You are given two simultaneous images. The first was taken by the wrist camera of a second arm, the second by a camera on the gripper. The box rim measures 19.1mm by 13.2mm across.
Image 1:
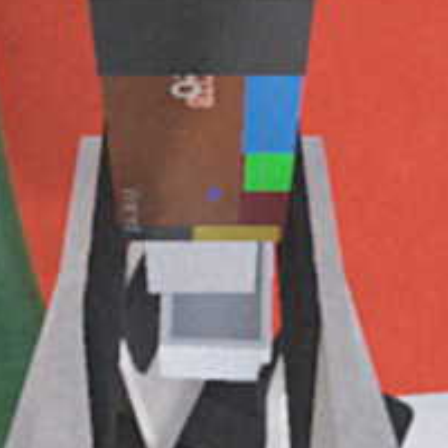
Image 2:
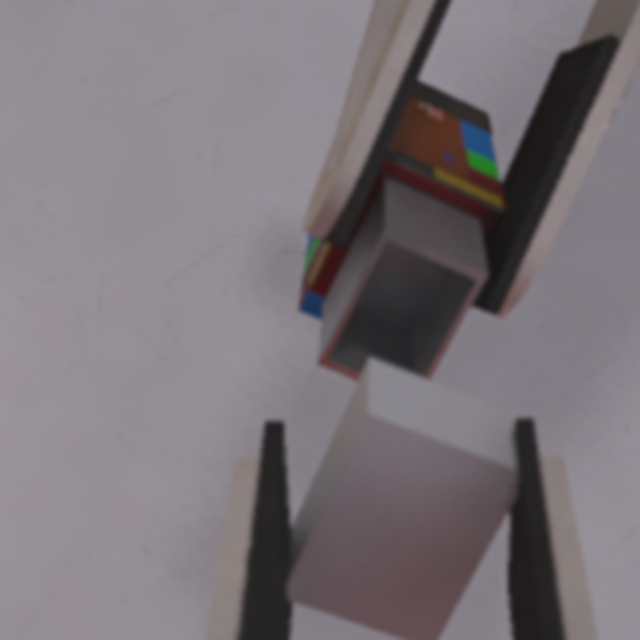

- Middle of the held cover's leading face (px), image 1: [217, 278]
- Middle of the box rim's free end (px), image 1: [201, 226]
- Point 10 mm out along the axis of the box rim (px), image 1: [201, 260]
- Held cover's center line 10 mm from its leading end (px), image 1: [216, 306]
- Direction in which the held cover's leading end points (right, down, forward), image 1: [0.00, -0.52, -0.85]
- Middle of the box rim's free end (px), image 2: [401, 320]
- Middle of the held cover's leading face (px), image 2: [401, 473]
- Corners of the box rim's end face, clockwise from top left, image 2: [385, 228], [487, 274], [415, 406], [316, 364]
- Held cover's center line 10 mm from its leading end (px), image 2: [401, 524]
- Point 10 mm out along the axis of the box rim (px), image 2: [401, 356]
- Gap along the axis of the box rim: 26.4 mm
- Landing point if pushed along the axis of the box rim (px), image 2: [400, 364]
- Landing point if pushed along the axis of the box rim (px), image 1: [219, 191]
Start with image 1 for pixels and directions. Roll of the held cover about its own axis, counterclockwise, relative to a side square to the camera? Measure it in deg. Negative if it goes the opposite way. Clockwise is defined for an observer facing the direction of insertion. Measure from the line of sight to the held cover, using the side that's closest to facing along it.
1
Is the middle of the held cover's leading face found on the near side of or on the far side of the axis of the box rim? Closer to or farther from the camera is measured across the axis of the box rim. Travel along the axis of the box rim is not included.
Far side
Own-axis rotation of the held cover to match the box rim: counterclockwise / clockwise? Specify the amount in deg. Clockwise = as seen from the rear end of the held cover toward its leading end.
Clockwise, 2°
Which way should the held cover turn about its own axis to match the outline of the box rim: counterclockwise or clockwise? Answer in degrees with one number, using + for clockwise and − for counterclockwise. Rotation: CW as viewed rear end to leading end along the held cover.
2
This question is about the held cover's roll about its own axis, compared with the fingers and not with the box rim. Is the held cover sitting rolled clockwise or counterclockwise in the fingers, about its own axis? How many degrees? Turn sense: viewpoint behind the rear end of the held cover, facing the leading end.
Clockwise, 24°
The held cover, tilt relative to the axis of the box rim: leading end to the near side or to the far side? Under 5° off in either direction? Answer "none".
none
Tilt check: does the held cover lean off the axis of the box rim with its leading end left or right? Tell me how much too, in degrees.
0°
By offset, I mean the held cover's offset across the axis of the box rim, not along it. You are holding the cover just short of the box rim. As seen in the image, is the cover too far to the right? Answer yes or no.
Yes
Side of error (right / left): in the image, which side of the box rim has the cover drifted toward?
Right
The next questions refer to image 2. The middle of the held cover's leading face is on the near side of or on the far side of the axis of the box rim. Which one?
Far side
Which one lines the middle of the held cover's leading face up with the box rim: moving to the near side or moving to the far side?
Near side
